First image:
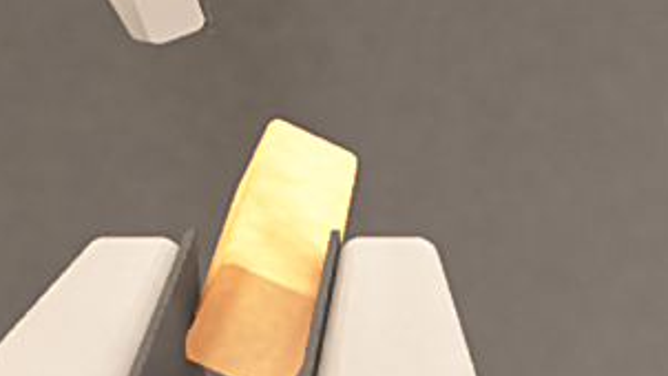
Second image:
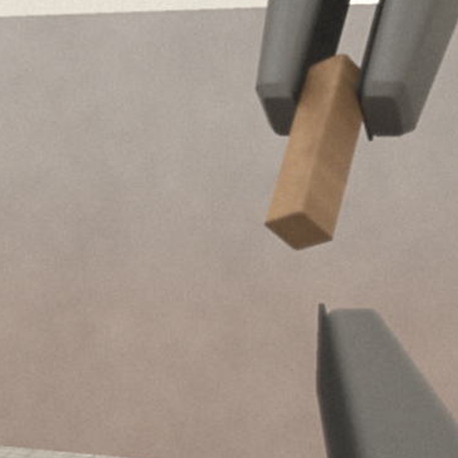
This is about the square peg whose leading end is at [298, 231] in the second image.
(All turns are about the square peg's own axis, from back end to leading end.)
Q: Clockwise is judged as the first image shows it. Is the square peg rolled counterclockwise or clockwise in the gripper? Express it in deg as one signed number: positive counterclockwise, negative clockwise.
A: -27

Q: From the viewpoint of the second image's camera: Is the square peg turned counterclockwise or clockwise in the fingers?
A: Counterclockwise

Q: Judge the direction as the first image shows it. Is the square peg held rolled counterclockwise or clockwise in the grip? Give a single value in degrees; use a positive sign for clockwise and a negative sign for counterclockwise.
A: 27

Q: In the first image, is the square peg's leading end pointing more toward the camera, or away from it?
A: Away

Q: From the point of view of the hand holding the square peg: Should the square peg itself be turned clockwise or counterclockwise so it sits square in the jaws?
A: Counterclockwise
